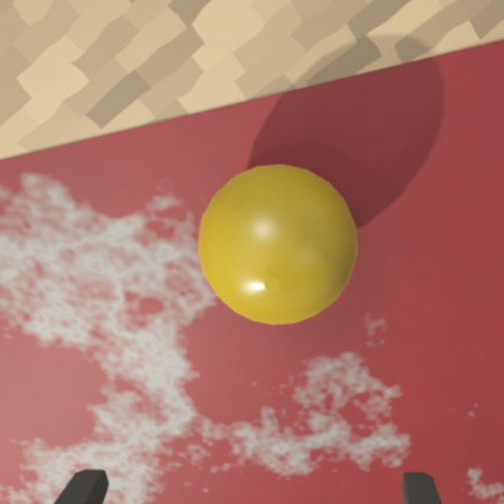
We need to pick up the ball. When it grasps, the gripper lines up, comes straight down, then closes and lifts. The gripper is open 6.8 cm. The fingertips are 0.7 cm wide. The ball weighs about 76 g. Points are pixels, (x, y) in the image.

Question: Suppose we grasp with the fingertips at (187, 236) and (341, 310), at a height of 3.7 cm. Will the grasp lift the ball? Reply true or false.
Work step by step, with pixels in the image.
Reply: Way in: clear.
The fingers overlap it by 2.4 cm from their tips.
Width at the pads: 5.6 cm
Once gripped, the pads press on it about 20° from head-on.
Weight: about 76 g
Center of mass: (278, 245), 1.1 cm horizontally from the middle of where it's gripped
The pads can hold that.
Answer: true
